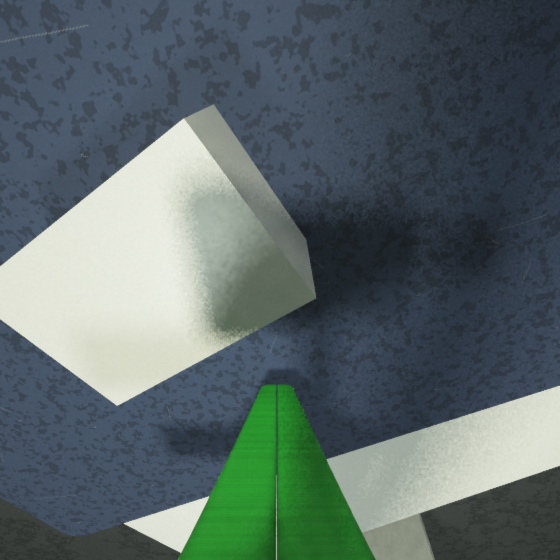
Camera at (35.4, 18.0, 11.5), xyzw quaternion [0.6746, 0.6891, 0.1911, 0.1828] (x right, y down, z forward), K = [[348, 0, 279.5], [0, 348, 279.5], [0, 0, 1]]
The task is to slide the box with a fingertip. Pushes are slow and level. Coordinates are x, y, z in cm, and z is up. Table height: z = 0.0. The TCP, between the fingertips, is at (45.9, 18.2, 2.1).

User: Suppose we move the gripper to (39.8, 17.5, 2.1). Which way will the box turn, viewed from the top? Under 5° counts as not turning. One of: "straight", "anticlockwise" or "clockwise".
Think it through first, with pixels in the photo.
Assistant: The push goes from (276, 387) to (255, 245).
In the photo, it goes mostly up.
The center of mass is at (163, 262).
The push's line passes right of the center of mass.
Pushing up, right of the center of mass, turns it counterclockwise.
Answer: anticlockwise
